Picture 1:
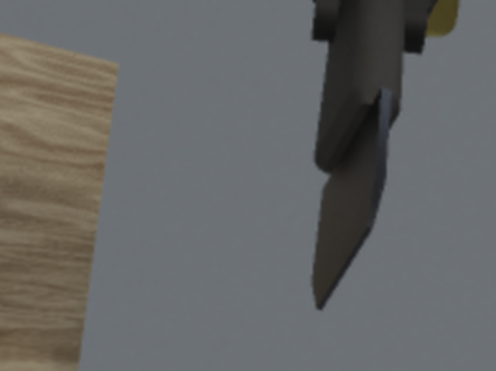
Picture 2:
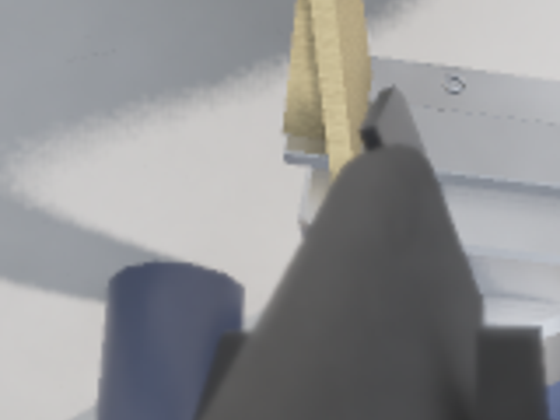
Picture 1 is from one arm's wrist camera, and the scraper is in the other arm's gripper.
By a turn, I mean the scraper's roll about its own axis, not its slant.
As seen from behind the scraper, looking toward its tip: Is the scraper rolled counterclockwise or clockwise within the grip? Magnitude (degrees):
Counterclockwise, 18 degrees
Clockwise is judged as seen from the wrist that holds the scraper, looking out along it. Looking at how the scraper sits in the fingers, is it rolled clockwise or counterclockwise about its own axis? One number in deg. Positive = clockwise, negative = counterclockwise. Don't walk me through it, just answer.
-18
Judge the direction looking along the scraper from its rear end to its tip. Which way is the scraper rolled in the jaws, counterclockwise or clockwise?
Counterclockwise
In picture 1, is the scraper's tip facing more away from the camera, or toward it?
Toward
